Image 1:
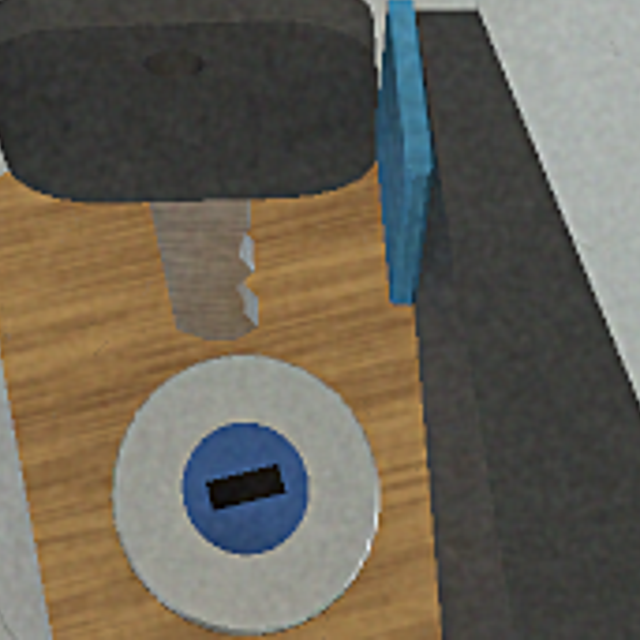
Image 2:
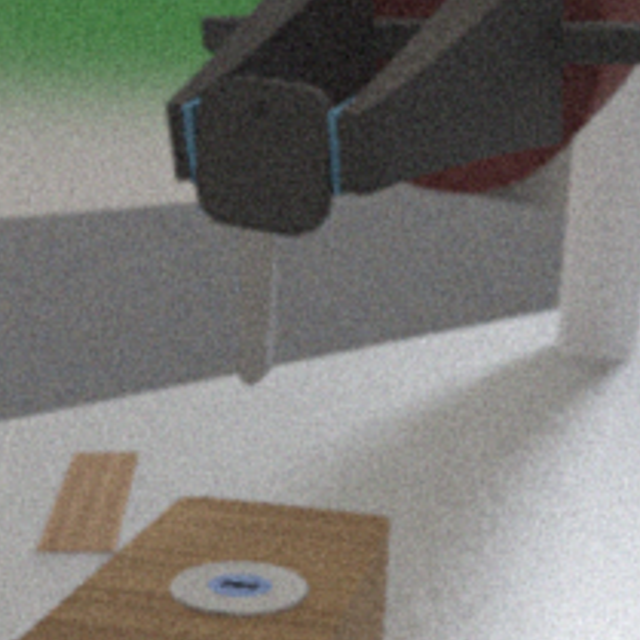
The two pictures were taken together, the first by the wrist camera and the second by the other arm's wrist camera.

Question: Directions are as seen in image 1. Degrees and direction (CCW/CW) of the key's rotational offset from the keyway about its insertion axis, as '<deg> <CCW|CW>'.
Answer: 13.3 CW
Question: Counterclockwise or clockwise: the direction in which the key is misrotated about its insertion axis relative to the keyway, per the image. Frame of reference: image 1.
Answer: clockwise
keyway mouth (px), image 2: [240, 585]
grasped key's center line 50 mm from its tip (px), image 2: [267, 122]
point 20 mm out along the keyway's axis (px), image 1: [249, 439]
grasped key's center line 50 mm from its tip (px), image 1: [176, 54]
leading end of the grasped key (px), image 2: [250, 383]
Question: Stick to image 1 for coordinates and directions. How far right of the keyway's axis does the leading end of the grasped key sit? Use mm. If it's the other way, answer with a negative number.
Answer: -2.9
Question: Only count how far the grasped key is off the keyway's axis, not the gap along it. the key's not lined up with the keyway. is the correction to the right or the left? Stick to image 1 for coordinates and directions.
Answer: to the right
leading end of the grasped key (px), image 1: [221, 326]
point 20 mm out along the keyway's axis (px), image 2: [243, 493]
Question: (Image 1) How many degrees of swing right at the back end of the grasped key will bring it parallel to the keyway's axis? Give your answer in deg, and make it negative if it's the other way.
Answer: +3.9
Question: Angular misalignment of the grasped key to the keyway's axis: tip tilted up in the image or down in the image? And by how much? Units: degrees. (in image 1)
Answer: down, 3.9°
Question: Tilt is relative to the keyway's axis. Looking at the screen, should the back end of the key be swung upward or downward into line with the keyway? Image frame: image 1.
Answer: downward
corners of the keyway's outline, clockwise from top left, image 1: [205, 481], [278, 463], [285, 493], [212, 511]
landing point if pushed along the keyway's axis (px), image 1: [218, 451]
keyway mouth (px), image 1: [245, 487]
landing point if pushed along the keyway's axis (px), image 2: [243, 593]
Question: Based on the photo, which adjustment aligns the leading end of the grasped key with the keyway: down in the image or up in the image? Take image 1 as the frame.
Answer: down
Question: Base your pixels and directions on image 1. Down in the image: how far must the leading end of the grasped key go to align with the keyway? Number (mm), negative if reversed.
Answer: +3.7
